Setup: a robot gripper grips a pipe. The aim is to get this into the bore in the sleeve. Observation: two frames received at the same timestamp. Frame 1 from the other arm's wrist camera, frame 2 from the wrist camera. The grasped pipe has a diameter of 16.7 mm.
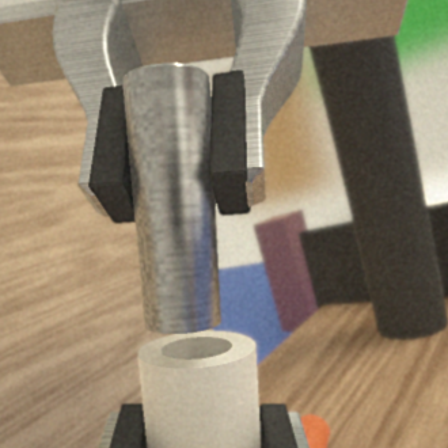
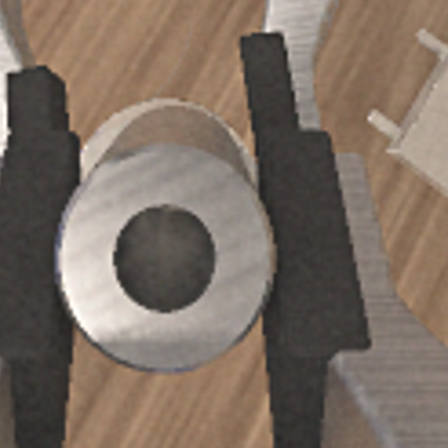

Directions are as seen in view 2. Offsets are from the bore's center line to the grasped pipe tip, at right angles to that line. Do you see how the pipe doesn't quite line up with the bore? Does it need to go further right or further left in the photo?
It needs to go further left.
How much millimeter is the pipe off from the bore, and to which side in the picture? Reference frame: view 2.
1 mm to the right
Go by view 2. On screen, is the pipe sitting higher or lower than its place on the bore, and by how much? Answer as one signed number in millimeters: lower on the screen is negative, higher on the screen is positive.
+7 mm
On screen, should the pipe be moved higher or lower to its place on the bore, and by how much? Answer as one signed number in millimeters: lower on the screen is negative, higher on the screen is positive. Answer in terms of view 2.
-7 mm
